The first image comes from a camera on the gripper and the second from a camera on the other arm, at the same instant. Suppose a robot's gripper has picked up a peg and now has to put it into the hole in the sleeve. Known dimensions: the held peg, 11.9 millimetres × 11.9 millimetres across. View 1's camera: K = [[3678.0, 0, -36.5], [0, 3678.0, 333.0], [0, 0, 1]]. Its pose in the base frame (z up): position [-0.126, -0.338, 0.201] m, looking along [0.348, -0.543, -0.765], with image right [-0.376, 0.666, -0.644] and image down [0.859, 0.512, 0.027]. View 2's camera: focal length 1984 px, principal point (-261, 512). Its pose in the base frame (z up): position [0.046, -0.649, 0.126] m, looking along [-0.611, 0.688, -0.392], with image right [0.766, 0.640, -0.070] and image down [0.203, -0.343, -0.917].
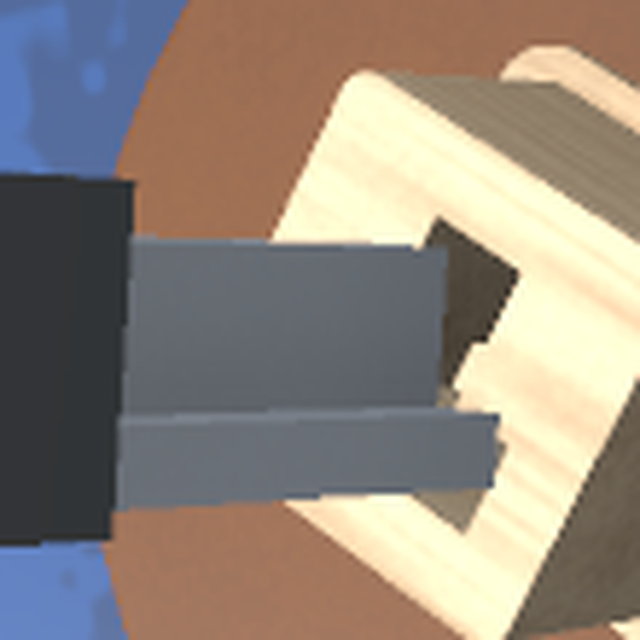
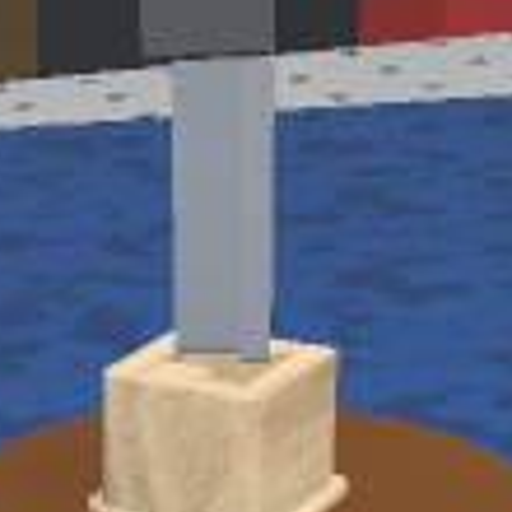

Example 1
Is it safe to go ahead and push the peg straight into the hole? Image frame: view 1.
No. Roll the peg 26° clockwise, as seen from its back end. Then guide it straight in.
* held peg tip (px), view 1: (409, 360)
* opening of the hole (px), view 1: (423, 356)
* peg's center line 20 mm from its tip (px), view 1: (167, 364)
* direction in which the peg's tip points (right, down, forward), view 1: [0.67, 0.00, 0.75]
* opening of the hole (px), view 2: (220, 361)
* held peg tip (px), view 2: (222, 348)
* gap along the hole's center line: 1.7 mm
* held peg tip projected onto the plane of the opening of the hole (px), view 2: (222, 360)
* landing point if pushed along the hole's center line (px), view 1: (428, 359)
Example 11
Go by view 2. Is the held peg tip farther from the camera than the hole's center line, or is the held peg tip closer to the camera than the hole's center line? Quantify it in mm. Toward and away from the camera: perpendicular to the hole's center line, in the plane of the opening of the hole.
farther, 0.3 mm
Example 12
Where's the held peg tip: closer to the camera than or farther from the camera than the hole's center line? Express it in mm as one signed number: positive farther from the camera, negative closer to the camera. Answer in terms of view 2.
0.3
